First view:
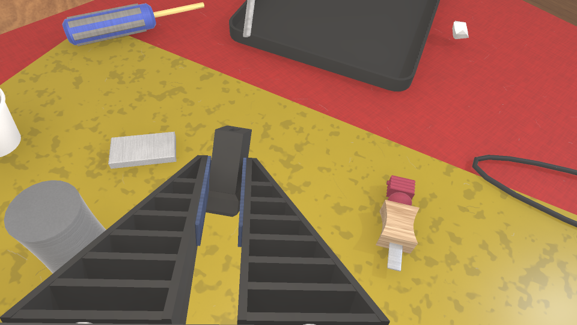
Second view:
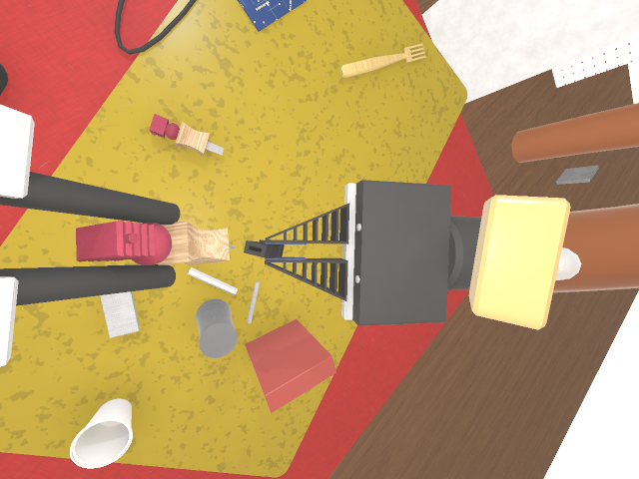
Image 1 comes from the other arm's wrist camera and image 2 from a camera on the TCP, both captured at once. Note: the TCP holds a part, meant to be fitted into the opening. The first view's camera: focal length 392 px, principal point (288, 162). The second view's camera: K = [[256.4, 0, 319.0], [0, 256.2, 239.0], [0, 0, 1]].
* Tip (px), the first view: (246, 36)
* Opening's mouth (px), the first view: (234, 129)
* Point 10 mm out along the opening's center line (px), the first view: (239, 95)
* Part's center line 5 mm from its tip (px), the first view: (248, 17)
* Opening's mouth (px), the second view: (254, 249)
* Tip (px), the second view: (228, 247)
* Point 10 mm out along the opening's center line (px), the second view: (245, 248)
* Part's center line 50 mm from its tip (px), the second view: (141, 243)
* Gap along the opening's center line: 26.5 mm
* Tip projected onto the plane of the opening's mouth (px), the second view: (255, 249)
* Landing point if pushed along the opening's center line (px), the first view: (234, 129)
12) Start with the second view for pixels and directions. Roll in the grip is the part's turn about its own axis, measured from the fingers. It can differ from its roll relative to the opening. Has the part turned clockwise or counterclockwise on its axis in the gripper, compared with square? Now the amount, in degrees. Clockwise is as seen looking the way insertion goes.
Counterclockwise, 8 degrees
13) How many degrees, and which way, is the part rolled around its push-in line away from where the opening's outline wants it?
18° counterclockwise.
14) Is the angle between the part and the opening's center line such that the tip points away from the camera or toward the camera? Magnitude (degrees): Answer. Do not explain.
Away, 2 degrees
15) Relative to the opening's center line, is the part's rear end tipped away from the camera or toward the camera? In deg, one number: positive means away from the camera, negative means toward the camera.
-2
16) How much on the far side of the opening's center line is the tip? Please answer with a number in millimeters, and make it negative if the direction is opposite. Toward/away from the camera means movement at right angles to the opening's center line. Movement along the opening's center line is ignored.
-0.2
